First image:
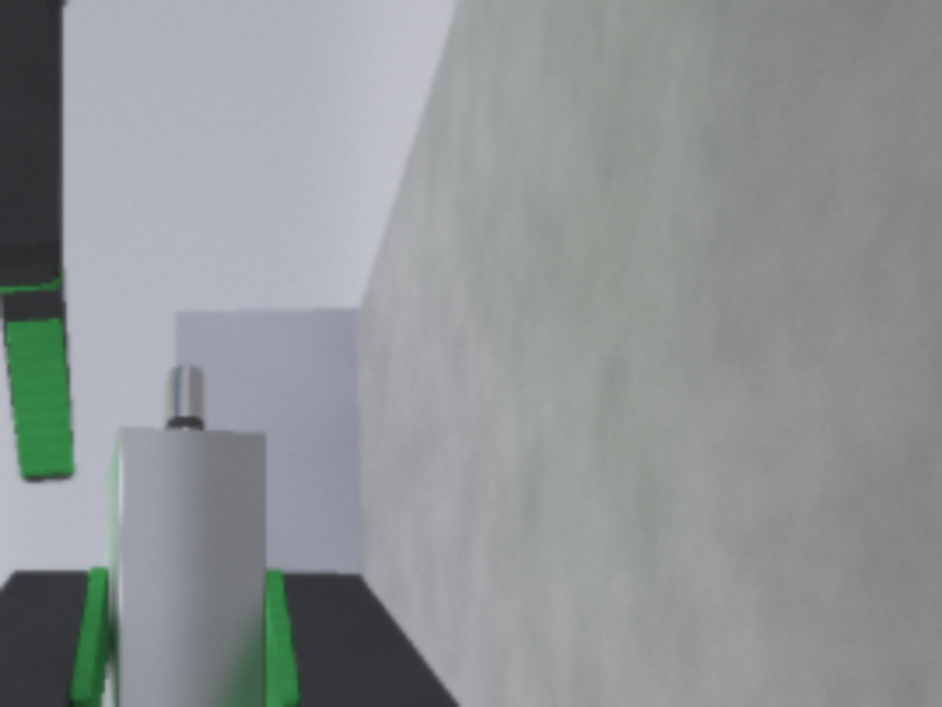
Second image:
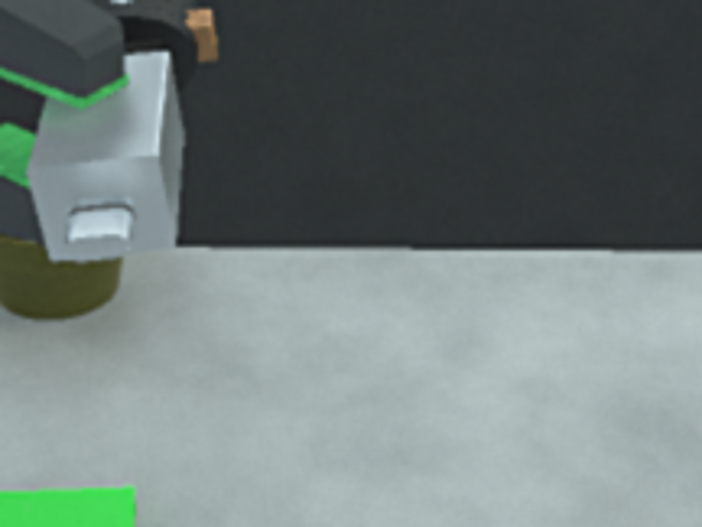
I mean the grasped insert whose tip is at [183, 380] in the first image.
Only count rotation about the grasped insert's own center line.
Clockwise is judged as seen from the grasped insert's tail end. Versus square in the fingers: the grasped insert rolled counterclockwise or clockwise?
clockwise
